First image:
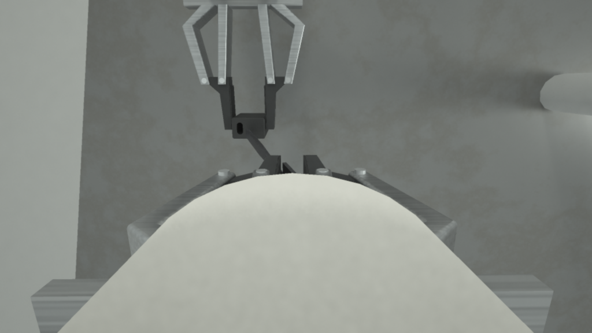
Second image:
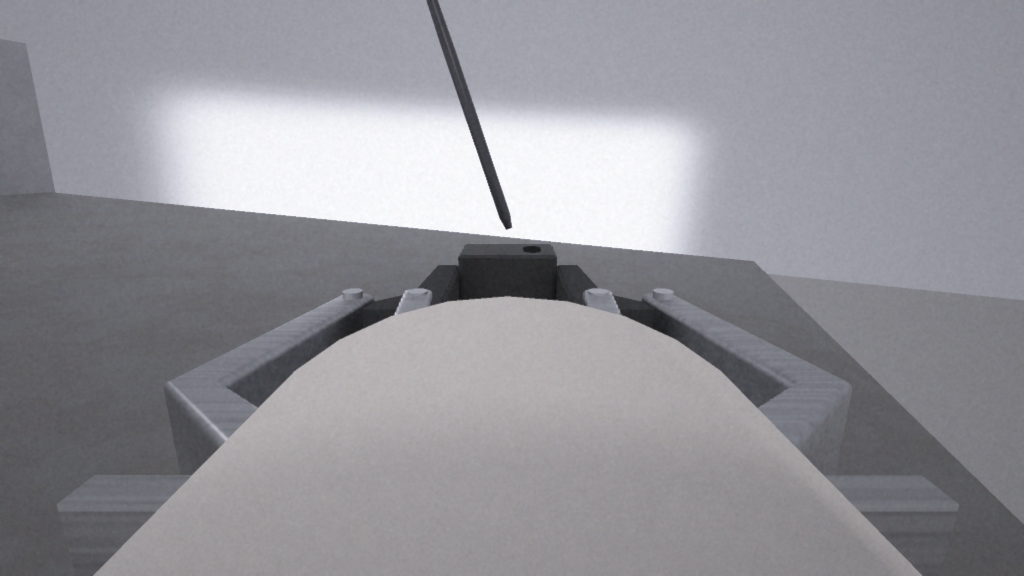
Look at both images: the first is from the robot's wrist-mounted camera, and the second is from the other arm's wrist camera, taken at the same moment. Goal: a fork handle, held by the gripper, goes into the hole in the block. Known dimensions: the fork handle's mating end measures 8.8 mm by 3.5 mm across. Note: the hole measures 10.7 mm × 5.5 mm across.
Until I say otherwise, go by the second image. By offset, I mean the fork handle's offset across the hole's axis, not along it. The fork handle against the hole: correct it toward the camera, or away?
toward the camera

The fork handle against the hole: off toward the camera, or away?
away

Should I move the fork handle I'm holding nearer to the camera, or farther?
I should move it nearer.

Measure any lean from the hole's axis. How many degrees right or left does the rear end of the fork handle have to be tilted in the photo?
19° right.

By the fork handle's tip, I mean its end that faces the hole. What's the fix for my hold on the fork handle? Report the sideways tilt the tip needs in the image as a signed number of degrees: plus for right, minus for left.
-19°

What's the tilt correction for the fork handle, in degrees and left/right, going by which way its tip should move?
19° left

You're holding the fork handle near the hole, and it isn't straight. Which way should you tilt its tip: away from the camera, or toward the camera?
away

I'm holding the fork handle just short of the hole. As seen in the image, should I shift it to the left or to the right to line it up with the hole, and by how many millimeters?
To the right, 7 mm

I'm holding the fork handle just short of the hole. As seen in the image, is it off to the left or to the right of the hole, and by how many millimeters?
To the left, 7 mm
